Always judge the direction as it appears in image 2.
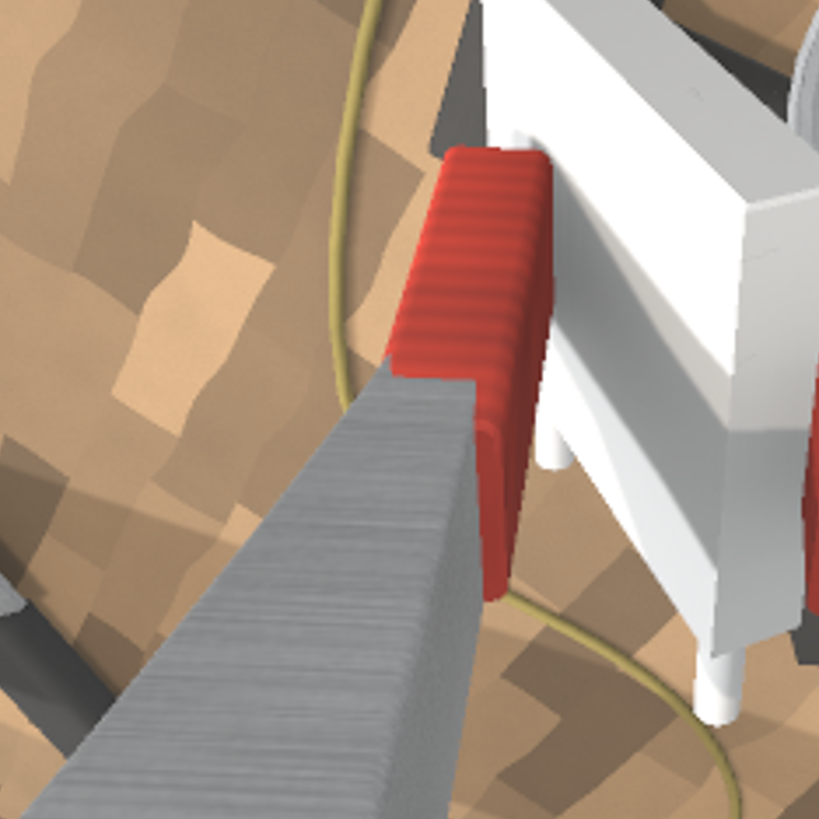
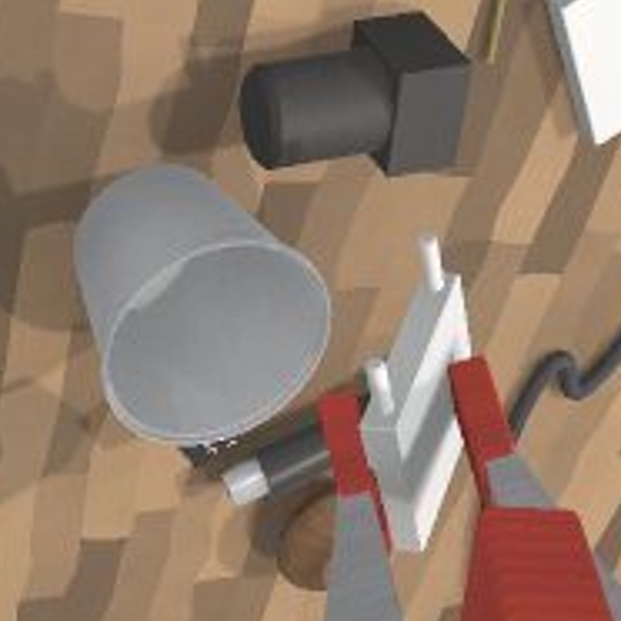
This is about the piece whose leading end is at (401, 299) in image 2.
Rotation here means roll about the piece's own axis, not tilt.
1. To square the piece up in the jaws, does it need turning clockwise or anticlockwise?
anticlockwise

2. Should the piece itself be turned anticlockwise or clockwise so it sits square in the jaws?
anticlockwise
